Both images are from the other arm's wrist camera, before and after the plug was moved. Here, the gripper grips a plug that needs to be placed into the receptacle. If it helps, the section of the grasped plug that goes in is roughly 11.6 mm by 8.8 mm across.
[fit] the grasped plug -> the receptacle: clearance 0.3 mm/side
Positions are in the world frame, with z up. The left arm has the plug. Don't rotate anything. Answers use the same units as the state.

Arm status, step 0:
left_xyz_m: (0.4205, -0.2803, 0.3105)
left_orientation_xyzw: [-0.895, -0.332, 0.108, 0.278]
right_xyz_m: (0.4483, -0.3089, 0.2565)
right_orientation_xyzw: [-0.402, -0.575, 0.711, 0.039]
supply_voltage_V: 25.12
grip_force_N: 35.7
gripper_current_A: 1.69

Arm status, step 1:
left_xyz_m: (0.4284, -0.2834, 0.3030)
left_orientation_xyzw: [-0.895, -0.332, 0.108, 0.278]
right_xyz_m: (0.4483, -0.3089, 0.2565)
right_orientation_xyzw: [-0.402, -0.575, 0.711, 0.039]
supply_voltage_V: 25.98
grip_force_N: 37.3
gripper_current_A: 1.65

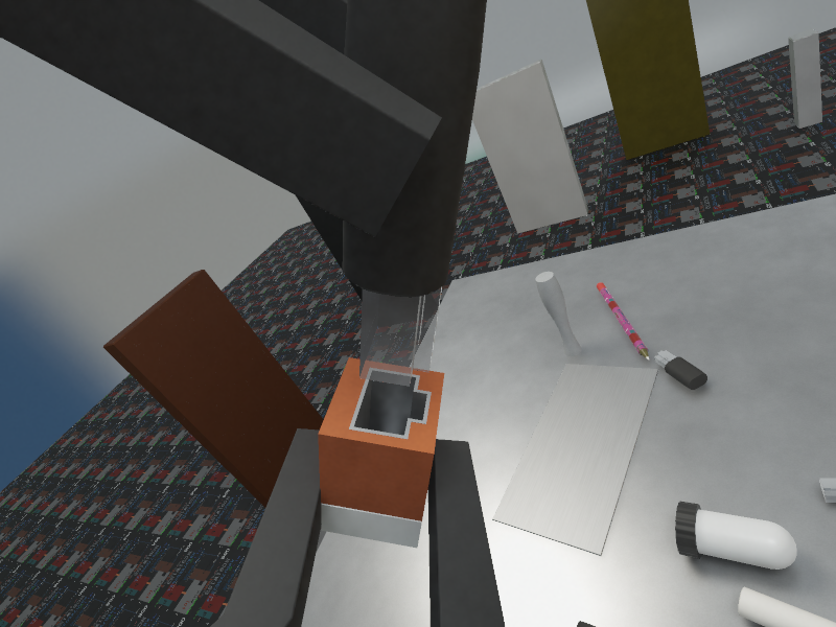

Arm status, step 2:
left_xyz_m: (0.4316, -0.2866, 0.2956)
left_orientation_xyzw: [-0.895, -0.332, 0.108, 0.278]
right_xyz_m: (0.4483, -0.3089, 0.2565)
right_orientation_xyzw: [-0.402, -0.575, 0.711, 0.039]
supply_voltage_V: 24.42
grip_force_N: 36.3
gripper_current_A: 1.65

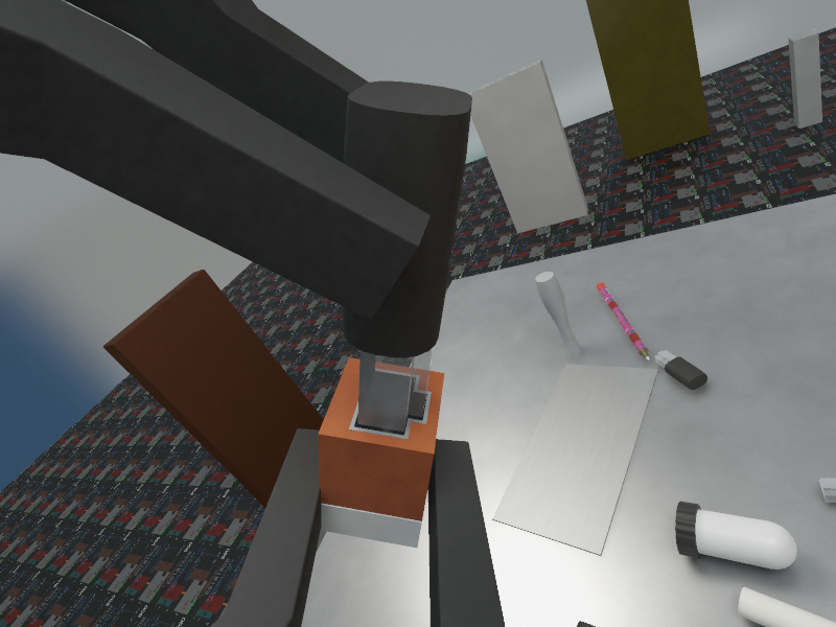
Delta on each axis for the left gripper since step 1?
(0.0032, -0.0032, -0.0074)

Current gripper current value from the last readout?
1.65 A
